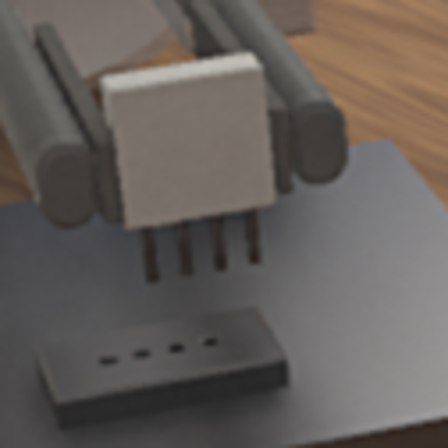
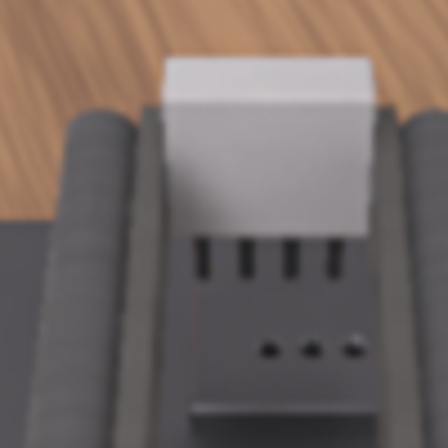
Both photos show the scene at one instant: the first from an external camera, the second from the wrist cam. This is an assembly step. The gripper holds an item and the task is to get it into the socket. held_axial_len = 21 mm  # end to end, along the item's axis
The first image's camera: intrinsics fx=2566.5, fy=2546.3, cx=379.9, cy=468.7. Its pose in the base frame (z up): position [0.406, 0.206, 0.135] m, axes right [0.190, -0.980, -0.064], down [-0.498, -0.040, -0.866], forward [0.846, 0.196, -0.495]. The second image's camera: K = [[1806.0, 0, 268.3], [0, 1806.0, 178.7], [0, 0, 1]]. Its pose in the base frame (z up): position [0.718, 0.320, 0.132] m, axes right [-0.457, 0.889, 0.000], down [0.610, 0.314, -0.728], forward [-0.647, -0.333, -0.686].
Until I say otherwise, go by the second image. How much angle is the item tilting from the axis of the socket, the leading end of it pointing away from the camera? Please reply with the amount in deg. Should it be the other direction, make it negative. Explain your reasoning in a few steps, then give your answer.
Leading end at [268, 274]
20 mm back along its center line: [268, 89]
If it were straight, that would be at [268, 84]
The difference has a component of 4.9 px towards the camera
At about 8.95 px/mm, that's 4.9 / 8.95 = 0.5 mm
Its rear end leans asin(0.5 / 20) = 1° that way, so its leading end points away from the camera
Answer: +1
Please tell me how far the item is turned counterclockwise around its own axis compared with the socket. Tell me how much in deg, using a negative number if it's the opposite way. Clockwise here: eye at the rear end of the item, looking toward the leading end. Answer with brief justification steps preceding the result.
Across its leading end, its midline runs from [195, 274] to [341, 274]
Matched to the socket, that would run from [195, 274] to [341, 274]
So it's rolled about 0°
Answer: 0
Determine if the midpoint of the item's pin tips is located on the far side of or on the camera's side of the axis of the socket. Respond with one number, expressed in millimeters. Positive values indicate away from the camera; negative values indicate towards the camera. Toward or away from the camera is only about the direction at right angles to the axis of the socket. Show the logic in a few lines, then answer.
The second image: leading end at [268, 274], socket at [332, 348]
The first image: leading end at [204, 271], socket at [159, 350]
Let g be the gap along the axis, d the offset away from the second image's camera, and s the offset to the right in the second image
s ≈ -5.3 mm
In the second image it looks 5.7 mm out along the axis: 0.66 g + 0.75 d + 0.02 s = 5.7
In the first image it looks 7.3 mm out along the axis: 0.89 g - 0.44 d - 0.06 s = 7.3
Solving: g = 8.1 mm, d = 0.6 mm
Answer: +0.6
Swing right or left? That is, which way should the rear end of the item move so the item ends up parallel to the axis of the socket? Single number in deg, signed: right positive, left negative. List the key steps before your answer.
Leading end at [268, 274]
20 mm back along its center line: [268, 89]
If it were straight, that would be at [268, 84]
The difference has a component of 0.4 px right
At about 13.78 px/mm, that's 0.4 / 13.78 = 0.0 mm
Its rear end leans asin(0.0 / 20) = 0° that way
Answer: 0
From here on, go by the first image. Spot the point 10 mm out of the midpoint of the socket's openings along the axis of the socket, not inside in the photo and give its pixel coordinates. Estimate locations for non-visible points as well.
[148, 261]
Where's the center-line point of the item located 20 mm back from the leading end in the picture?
[182, 82]
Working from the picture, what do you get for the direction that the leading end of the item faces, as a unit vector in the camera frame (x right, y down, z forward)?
[0.07, 0.88, 0.47]
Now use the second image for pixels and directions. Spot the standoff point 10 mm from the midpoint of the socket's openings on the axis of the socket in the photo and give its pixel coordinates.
[335, 264]
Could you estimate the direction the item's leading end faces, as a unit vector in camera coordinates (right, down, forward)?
[0.00, 0.71, 0.71]
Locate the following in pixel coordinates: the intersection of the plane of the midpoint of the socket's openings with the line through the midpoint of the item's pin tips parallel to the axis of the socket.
[268, 342]
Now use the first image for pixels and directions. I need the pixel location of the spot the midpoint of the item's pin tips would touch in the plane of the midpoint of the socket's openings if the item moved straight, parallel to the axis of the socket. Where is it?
[212, 343]
